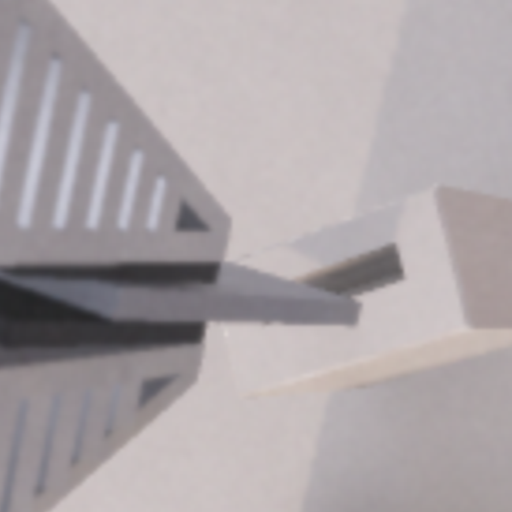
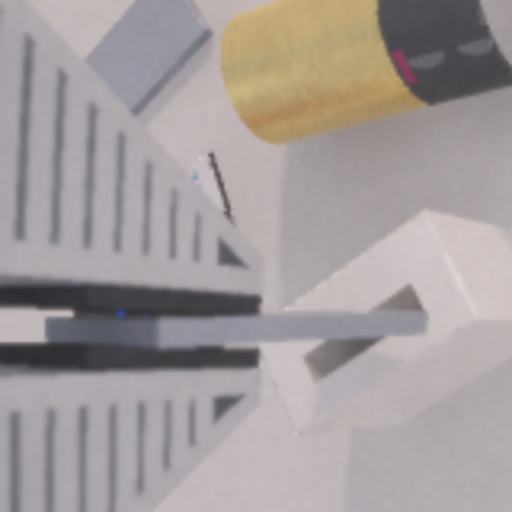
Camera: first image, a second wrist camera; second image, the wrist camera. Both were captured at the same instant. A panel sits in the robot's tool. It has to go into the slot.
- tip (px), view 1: (291, 292)
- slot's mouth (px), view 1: (328, 285)
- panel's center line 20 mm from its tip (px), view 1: (207, 286)
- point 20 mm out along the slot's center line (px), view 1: (234, 281)
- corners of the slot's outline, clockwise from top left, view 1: (256, 290), (396, 242), (405, 280), (264, 326)
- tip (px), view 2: (370, 322)
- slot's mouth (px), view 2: (361, 334)
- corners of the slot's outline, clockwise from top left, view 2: (301, 356), (410, 282), (425, 311), (314, 384)
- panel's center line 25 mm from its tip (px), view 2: (253, 325)
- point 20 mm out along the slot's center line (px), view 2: (282, 333)
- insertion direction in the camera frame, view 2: [0.61, -0.03, 0.79]
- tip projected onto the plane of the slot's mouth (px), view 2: (380, 322)
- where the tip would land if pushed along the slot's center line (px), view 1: (304, 293)
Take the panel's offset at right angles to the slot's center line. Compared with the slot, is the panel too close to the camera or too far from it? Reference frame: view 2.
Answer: Too close
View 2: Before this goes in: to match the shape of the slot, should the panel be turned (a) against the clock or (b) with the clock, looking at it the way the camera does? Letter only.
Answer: a
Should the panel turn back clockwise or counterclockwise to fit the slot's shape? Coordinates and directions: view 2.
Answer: counterclockwise
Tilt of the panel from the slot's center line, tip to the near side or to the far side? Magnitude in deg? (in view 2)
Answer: near side, 5°
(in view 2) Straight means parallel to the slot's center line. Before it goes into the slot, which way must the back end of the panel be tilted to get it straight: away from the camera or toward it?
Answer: The back end must be tilted 5° toward the camera.
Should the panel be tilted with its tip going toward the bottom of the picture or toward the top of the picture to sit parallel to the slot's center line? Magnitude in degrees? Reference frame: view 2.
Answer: down, 2°
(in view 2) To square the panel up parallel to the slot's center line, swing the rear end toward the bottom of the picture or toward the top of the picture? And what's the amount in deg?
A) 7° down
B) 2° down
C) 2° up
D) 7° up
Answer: C
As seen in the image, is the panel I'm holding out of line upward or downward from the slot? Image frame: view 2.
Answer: upward
